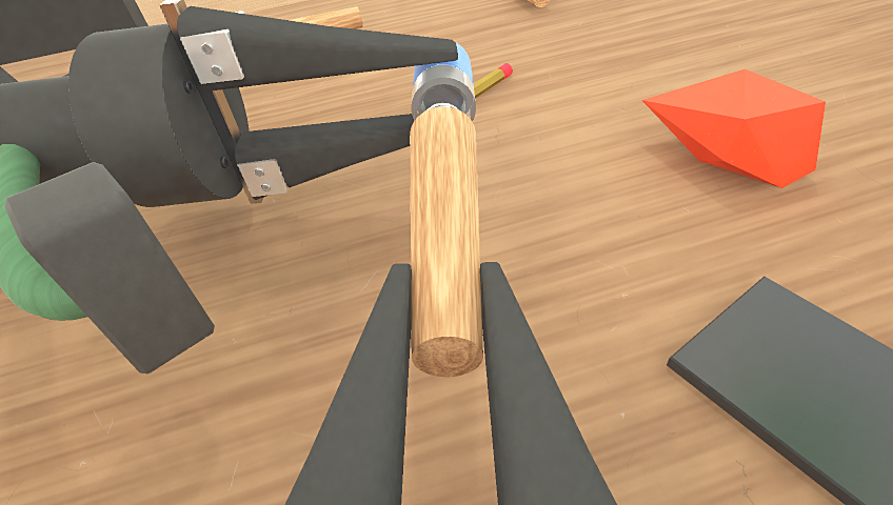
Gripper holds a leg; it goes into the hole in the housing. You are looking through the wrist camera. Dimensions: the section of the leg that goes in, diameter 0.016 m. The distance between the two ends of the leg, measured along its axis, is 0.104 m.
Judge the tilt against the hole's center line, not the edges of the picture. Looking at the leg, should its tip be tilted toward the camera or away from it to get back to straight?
away
